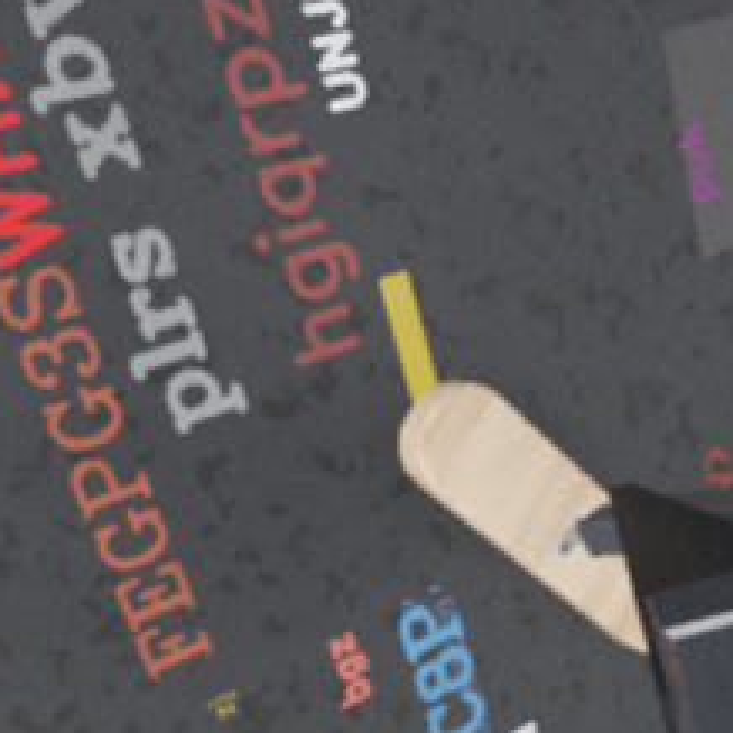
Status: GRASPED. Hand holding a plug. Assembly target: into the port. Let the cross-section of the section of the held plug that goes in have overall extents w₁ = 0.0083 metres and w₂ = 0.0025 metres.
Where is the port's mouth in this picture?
(572, 536)
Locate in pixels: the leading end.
(572, 532)
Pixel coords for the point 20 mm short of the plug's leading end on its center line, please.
(646, 525)
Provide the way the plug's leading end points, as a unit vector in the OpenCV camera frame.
[-0.60, 0.10, 0.79]
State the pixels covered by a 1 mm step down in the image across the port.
4.6
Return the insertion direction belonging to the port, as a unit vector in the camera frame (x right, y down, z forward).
[-0.49, -0.15, 0.86]
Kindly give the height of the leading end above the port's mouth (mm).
6.8
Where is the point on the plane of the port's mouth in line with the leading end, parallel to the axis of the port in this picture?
(552, 526)
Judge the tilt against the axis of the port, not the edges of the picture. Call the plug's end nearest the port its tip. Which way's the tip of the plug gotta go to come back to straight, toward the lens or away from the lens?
Away
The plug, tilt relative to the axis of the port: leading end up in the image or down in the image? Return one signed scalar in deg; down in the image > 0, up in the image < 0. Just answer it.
16
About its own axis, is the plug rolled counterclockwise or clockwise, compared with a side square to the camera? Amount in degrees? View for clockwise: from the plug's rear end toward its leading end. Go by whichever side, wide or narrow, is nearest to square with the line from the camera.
24° counterclockwise
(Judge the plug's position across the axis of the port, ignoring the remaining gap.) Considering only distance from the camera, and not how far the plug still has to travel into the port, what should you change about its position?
Move it farther from the camera
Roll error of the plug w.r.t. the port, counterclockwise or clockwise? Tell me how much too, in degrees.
31° clockwise
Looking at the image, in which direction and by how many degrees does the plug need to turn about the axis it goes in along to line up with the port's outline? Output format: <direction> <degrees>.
counterclockwise 31
